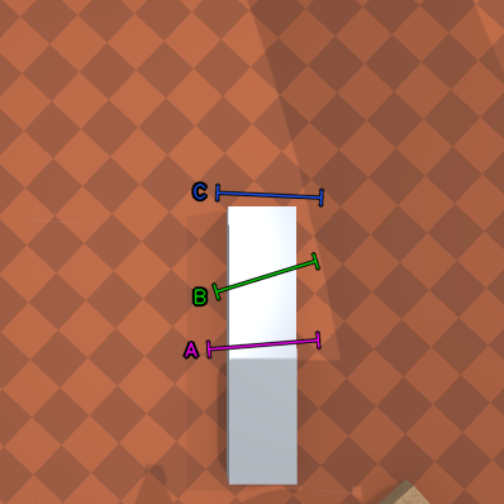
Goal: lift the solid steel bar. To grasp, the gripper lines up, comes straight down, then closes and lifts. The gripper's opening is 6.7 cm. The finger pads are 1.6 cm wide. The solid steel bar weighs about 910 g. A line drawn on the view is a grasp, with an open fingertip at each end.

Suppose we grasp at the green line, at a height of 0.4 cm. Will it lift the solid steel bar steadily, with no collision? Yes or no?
No
